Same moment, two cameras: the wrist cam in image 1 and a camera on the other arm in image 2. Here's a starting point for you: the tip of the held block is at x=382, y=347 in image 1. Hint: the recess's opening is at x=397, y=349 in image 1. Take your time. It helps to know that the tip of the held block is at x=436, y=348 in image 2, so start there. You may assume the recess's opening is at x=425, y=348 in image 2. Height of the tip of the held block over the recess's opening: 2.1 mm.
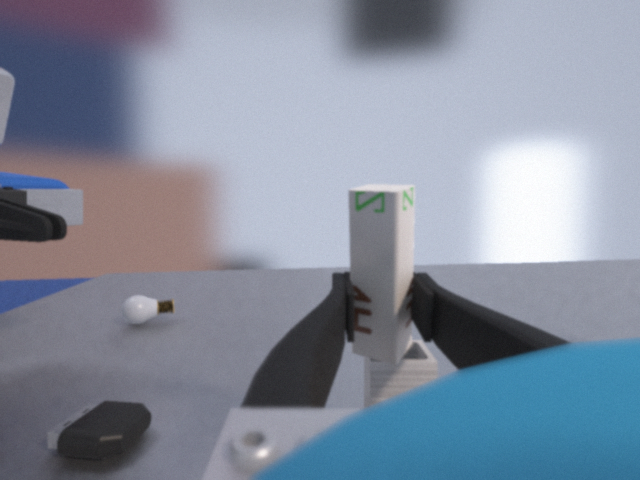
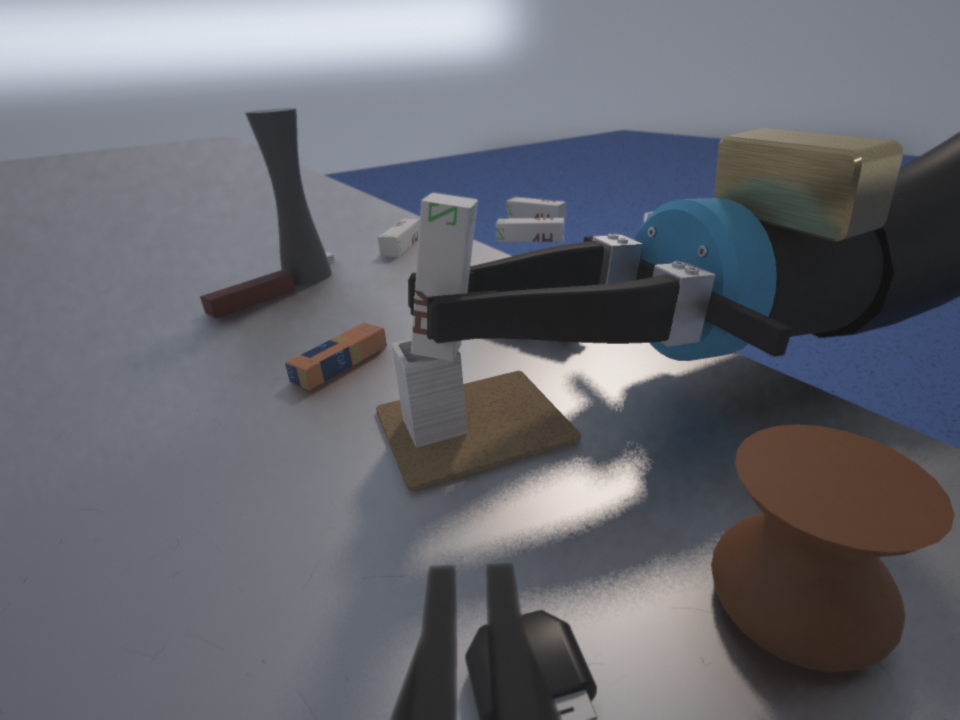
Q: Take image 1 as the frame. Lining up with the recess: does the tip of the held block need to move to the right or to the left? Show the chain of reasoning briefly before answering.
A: Lower end at x=382, y=347, recess at x=397, y=349
Gap along the axis ≈ 2.1 mm
Pushed straight in, it lands at x=382, y=353
Its miss has a component of 15.7 px to the left
Scale that way ≈ 2.71 px/mm
Offset = 15.7 / 2.71 = 5.8 mm
Answer: Right
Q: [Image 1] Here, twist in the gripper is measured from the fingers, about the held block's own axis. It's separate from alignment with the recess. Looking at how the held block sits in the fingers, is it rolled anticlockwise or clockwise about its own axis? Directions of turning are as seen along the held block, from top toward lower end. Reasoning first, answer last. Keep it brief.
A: Across its lower end, its midline runs from x=360, y=342 to x=405, y=353
Square in the fingers, that would run from x=358, y=348 to x=406, y=346
So it's rolled about 30° clockwise
Answer: Clockwise
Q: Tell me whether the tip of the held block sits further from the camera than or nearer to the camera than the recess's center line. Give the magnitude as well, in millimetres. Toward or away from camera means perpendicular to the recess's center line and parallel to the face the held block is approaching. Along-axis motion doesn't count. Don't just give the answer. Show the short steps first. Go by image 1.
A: Image 1: lower end at x=382, y=347, recess at x=397, y=349
Image 2: lower end at x=436, y=348, recess at x=425, y=348
Let g be the gap along the axis, d the offset away from image 1's camera, and s the offset to the right in image 1
s ≈ -5.8 mm
In image 1 it looks 0.5 mm out along the axis: 0.94 g + 0.33 d + 0.01 s = 0.5
In image 2 it looks 4.7 mm across the axis (right is positive): -1.0 d - 0.06 s = 4.7
Solving: g = 2.1 mm, d = -4.4 mm
Answer: Nearer, 4.4 mm
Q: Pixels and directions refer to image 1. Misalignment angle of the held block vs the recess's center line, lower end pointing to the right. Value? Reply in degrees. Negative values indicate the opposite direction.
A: 0
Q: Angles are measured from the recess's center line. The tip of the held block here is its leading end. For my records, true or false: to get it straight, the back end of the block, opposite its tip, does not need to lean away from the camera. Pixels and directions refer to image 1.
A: False
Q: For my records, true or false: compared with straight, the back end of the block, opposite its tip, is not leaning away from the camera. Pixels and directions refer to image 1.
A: True
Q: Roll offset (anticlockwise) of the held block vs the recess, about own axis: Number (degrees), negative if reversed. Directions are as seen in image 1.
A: -30
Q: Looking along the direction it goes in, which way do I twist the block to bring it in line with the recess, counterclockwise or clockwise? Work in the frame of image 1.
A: Twist it 30° counterclockwise.
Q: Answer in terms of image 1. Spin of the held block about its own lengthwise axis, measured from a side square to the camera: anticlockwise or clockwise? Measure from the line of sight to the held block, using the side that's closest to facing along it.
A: Clockwise
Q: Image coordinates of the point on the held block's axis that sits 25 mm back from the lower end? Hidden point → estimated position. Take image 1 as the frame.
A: x=382, y=284
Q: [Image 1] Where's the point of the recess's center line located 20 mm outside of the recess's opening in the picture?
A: x=398, y=297
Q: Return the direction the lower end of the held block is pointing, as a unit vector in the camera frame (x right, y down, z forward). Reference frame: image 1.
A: [0.04, 0.97, 0.24]
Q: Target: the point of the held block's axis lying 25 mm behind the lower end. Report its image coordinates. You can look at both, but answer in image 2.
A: x=442, y=290
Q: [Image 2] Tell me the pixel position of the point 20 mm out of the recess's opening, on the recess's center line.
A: x=419, y=303
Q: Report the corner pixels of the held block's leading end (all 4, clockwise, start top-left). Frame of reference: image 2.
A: x=421, y=336, x=461, y=343, x=453, y=361, x=409, y=353
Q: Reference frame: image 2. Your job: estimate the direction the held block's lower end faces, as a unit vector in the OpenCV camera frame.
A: [-0.12, 0.89, 0.45]
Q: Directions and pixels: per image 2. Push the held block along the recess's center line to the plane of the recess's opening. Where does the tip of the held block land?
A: x=437, y=353
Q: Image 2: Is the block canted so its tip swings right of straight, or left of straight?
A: Left
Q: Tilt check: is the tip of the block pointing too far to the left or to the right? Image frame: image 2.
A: left
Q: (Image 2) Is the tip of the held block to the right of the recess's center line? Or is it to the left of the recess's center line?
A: Right
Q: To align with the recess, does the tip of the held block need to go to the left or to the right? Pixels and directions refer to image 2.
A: Left
